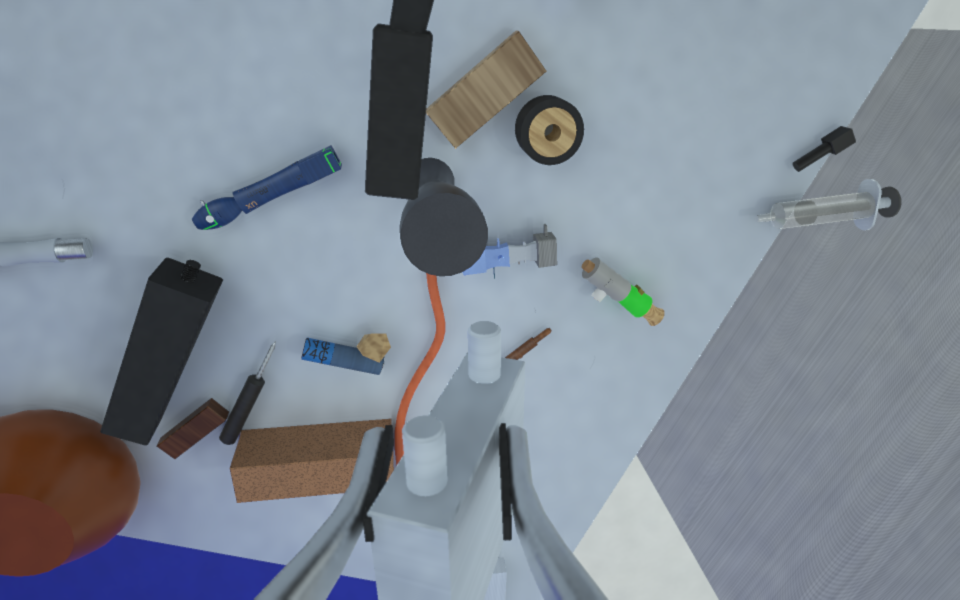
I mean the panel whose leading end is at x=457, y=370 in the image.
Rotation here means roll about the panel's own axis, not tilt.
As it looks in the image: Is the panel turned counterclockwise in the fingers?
No
